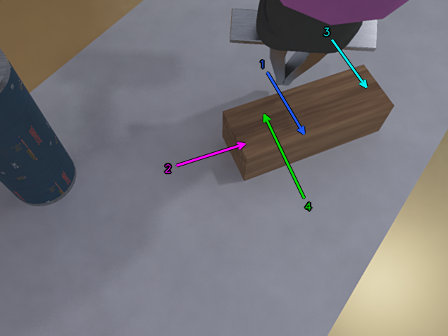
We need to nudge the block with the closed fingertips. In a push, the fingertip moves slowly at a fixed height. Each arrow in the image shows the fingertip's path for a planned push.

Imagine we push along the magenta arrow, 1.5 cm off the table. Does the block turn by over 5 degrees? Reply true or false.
false
